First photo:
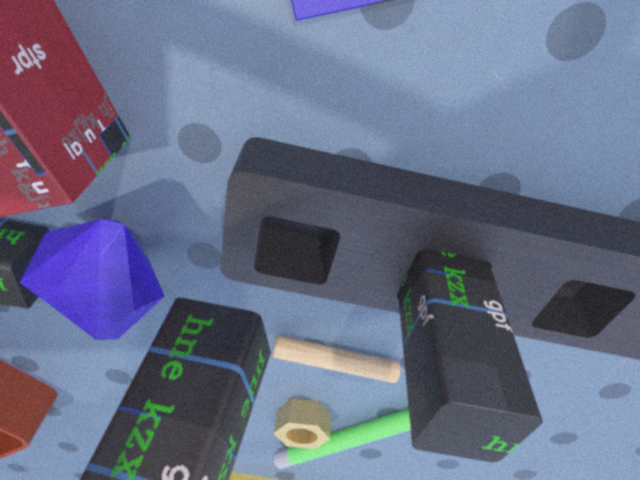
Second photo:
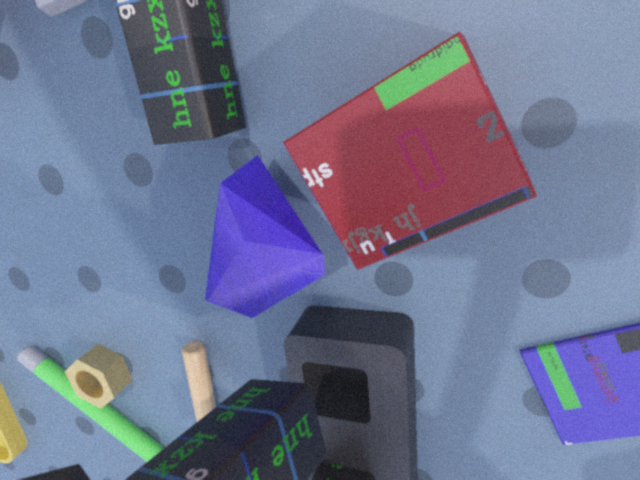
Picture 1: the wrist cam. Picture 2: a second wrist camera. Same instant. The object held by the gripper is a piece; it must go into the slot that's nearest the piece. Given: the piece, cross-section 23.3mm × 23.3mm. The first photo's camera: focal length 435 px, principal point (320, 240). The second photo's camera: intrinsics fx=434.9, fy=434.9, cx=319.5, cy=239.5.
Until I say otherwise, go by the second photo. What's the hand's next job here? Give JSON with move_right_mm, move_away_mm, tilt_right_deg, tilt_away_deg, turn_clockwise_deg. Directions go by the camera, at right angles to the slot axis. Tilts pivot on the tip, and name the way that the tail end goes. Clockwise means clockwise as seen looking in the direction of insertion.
{"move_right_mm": 11.2, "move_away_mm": 11.2, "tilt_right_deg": 13, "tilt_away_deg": 2, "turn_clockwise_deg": 12}
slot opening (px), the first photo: (295, 252)
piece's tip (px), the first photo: (225, 327)
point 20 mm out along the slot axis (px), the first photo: (287, 300)
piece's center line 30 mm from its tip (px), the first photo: (176, 444)
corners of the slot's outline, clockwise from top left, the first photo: (261, 214), (342, 231), (325, 286), (252, 272)
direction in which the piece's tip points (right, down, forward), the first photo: [0.23, -0.74, 0.63]
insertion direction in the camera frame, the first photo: [0.07, -0.64, 0.77]
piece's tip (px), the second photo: (286, 416)
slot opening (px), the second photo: (336, 393)
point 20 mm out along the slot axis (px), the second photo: (318, 436)
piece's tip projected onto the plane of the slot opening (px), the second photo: (317, 357)
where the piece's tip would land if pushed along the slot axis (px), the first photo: (246, 255)
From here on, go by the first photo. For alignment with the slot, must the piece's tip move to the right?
yes
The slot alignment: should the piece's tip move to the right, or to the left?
right
